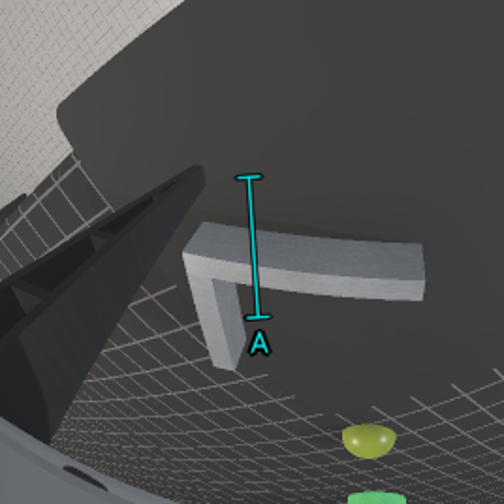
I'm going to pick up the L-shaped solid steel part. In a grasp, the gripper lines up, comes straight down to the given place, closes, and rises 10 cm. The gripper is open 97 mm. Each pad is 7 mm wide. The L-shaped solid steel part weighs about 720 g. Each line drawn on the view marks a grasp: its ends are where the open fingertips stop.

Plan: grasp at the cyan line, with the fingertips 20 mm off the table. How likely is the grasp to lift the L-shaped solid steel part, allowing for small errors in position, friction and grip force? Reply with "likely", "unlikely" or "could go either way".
likely
